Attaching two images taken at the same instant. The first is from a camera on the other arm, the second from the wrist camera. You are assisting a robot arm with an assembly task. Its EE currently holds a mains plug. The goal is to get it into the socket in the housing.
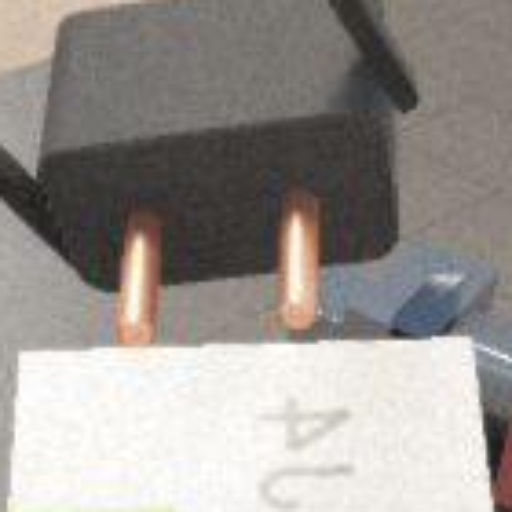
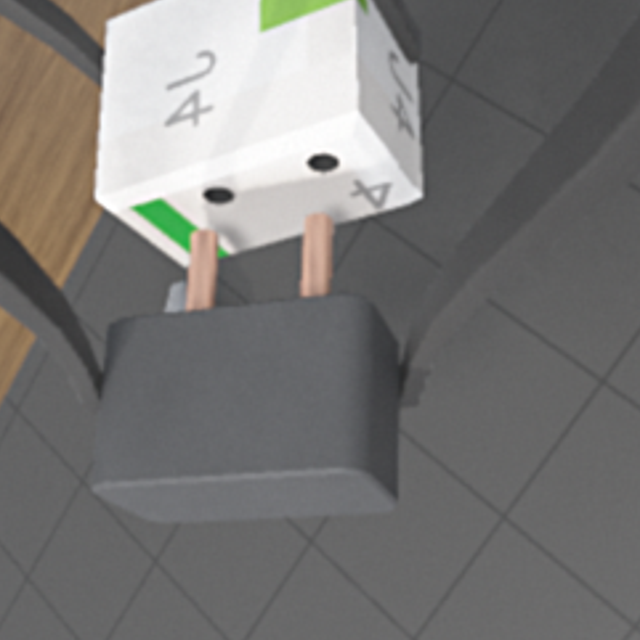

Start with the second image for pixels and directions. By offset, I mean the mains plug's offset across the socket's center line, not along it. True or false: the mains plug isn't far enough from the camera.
False
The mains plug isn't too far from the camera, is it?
Yes, it is.
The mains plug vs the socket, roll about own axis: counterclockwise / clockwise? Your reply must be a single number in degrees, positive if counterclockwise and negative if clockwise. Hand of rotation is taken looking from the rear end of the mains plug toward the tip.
-10
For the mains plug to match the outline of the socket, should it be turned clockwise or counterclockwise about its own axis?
Counterclockwise
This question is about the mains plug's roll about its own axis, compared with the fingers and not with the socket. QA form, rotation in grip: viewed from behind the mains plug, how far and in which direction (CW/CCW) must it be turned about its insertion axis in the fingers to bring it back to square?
21° CW
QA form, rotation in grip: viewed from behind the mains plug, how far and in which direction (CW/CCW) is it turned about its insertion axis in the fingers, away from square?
21° CCW
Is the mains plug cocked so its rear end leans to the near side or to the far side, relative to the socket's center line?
Far side
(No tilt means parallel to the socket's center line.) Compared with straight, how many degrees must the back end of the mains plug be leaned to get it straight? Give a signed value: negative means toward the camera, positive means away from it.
-2°
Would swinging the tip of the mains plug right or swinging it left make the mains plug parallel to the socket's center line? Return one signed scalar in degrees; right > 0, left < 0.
-2
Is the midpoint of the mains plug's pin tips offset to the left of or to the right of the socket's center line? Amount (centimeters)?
0.12 cm left
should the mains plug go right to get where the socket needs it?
yes
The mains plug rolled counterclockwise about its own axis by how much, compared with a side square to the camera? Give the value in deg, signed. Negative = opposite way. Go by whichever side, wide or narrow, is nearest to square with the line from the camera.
+23
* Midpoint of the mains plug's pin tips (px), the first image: (215, 328)
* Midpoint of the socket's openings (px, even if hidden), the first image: (198, 373)
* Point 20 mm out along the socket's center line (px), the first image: (197, 242)
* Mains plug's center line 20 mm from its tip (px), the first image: (222, 203)
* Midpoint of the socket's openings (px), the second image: (269, 179)
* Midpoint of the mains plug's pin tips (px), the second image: (261, 226)
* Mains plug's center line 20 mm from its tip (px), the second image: (254, 343)
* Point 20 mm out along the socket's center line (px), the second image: (268, 293)
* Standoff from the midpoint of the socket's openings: 0.74 cm
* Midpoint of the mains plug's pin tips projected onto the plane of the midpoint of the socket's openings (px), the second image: (261, 185)
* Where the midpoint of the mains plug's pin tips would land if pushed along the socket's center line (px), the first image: (216, 378)
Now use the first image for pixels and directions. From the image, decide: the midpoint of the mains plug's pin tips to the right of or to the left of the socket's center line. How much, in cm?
0.20 cm right
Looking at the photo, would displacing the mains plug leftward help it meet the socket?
Yes
